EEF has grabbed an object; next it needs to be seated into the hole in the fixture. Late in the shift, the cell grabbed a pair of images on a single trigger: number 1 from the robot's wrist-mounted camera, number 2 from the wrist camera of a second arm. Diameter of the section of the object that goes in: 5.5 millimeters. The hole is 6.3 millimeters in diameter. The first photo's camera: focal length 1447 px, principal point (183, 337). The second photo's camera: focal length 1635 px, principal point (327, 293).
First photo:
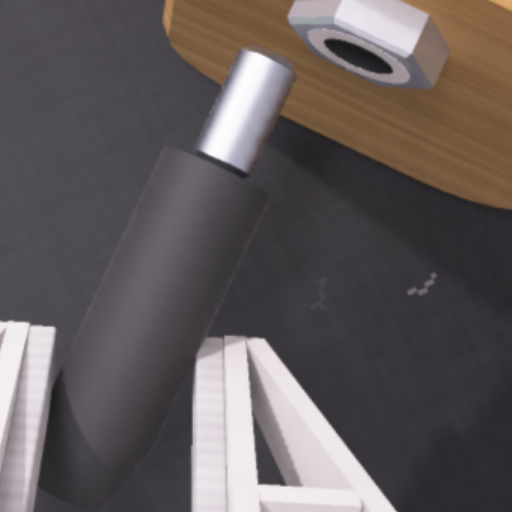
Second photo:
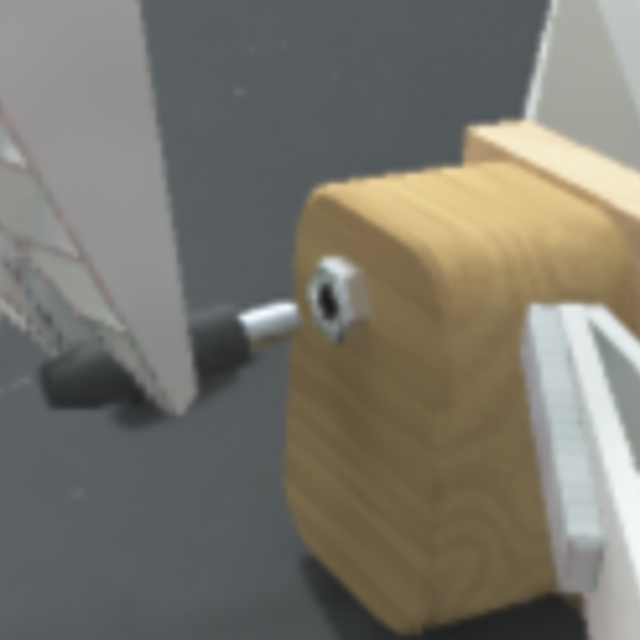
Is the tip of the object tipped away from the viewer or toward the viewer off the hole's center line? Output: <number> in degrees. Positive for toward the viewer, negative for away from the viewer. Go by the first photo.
5.0
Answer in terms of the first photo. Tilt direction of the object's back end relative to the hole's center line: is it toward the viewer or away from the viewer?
away
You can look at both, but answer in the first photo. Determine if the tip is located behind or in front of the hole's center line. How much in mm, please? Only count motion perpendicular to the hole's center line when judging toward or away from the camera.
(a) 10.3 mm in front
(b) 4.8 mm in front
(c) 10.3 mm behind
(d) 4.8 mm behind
d
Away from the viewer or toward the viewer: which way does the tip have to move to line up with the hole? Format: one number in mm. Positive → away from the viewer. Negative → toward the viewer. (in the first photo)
-4.8
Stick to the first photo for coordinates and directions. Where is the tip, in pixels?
(271, 55)
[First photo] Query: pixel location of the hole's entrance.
(358, 56)
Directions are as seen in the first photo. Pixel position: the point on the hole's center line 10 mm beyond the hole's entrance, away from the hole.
(307, 165)
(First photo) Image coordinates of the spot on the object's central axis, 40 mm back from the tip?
(76, 474)
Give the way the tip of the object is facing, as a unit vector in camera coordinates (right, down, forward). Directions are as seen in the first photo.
[0.42, -0.91, -0.03]
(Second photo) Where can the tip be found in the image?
(296, 318)
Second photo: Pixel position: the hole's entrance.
(328, 303)
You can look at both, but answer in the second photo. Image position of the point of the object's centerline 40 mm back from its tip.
(59, 383)
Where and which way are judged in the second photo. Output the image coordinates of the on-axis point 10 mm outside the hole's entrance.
(271, 313)
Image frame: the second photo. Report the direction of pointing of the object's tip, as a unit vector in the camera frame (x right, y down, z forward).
[0.87, -0.23, 0.44]
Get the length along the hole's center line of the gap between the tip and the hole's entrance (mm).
1.7 mm
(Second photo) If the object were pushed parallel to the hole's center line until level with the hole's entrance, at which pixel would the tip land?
(306, 317)
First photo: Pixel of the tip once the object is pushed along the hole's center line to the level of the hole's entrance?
(280, 37)
